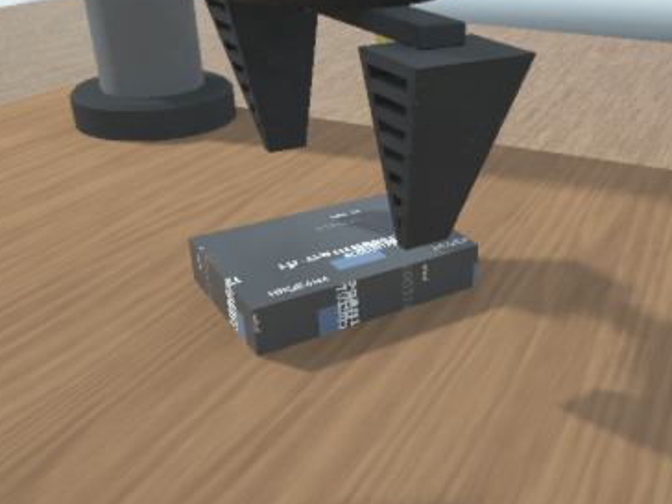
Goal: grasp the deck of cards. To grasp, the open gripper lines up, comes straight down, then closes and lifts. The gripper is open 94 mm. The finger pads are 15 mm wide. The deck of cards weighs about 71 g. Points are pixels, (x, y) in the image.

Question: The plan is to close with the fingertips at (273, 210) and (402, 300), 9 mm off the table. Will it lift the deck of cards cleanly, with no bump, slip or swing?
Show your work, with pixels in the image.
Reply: Way in: clear.
The fingers overlap it by 8 mm from their tips.
Width at the pads: 60 mm
Once gripped, the pads press on it head-on.
Weight: about 71 g
Center of mass: (334, 262), 3 mm horizontally from the middle of where it's gripped
The pads can hold that.
Answer: Yes
